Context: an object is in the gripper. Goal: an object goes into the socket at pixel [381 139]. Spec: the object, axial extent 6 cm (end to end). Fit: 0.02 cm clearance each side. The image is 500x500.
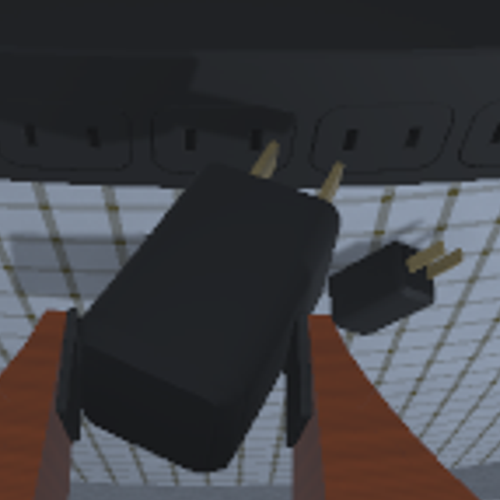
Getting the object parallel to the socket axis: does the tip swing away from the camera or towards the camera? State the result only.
Towards
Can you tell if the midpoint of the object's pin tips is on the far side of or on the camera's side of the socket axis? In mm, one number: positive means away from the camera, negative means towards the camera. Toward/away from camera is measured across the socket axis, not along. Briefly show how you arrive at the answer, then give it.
Tip at [305, 164], socket at [381, 139]
Gap along the axis ≈ 7.6 mm
Pushed straight in, it lands at [302, 132]
Its miss has a component of 20.7 px towards the camera
Scale that way ≈ 3.07 px/mm
Offset = 20.7 / 3.07 = 6.7 mm
So: -6.7
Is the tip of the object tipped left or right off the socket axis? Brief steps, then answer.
Tip at [305, 164]
50 mm back along its center line: [180, 363]
If it were straight, that would be at [324, 422]
The difference has a component of 129.8 px left
At about 6.87 px/mm, that's 129.8 / 6.87 = 18.9 mm
Its rear end leans asin(18.9 / 50) = 22° that way, so its tip points right
So: Right
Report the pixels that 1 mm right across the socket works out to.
5.1
